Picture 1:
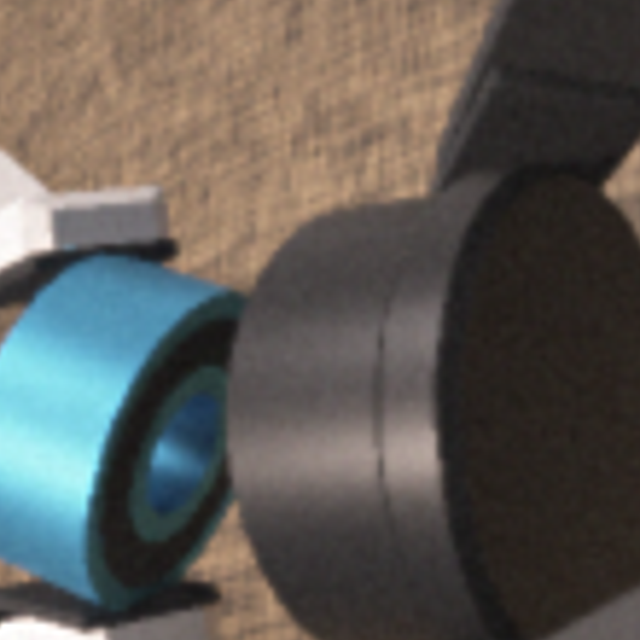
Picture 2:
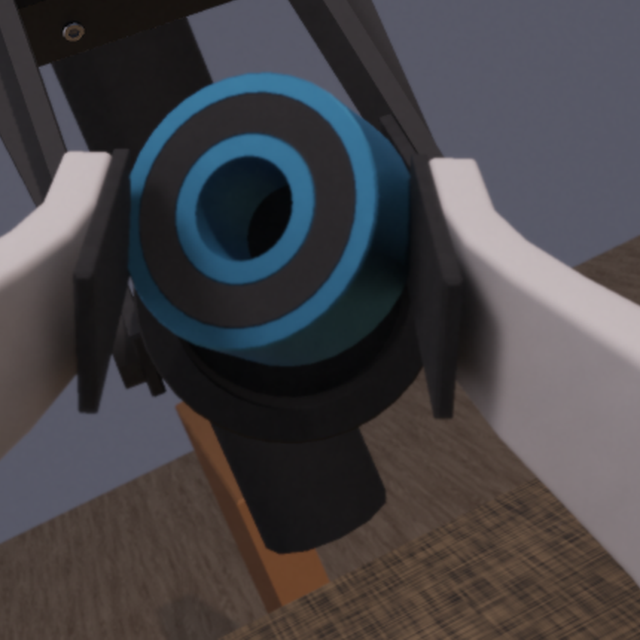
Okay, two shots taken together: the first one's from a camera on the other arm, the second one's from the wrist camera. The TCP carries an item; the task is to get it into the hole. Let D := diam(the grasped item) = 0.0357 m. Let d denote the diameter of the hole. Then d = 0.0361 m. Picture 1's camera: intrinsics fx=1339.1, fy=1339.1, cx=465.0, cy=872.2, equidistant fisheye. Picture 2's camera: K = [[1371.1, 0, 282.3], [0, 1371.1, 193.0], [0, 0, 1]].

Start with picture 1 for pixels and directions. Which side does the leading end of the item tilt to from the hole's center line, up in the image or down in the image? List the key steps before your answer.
Leading end at (184, 454)
10 mm back along its center line: (106, 424)
If it were straight, that would be at (117, 460)
The difference has a component of 37.1 px up in the image
At about 9.15 px/mm, that's 37.1 / 9.15 = 4.1 mm
Its rear end leans asin(4.1 / 10) = 24° that way, so its leading end points down in the image
So: down
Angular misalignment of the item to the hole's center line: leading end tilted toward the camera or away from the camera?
away
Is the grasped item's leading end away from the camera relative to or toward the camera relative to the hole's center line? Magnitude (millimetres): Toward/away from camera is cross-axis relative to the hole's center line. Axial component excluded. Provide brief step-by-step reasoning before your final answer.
Leading end at (184, 454), hole at (374, 432)
Gap along the axis ≈ 18.4 mm
Pushed straight in, it lands at (326, 443)
Its miss has a component of 47.7 px toward the camera
Scale that way ≈ 5.92 px/mm
Offset = 47.7 / 5.92 = 8.1 mm
So: toward, 8.1 mm
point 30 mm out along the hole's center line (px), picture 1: (157, 449)
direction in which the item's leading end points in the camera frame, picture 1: [0.90, 0.43, -0.12]
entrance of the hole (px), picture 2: (289, 287)
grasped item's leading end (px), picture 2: (292, 233)
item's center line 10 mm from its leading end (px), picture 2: (260, 216)
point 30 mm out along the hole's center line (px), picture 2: (290, 298)
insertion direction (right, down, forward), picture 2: [0.00, 0.02, 1.00]
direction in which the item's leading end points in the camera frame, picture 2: [0.42, 0.23, 0.88]
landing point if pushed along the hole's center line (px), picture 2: (291, 232)
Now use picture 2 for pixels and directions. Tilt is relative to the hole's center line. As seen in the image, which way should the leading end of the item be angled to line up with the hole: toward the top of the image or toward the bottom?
top
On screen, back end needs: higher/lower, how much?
Lower, 12°
